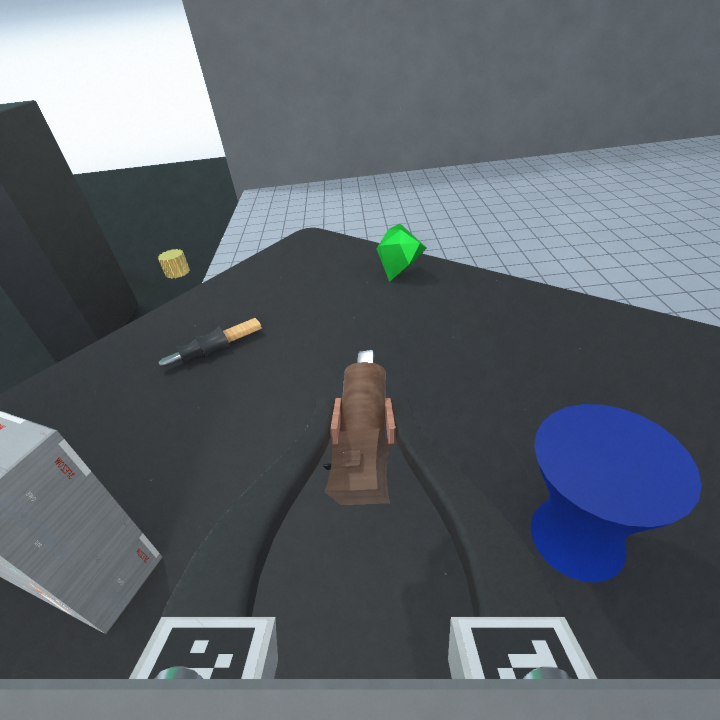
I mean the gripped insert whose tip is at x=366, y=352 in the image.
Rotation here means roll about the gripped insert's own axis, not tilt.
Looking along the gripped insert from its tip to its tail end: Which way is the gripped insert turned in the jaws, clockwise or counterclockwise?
clockwise
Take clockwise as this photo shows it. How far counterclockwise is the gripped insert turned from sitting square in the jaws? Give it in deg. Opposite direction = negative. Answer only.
17.6
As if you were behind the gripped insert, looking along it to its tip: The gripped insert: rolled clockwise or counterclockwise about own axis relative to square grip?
counterclockwise
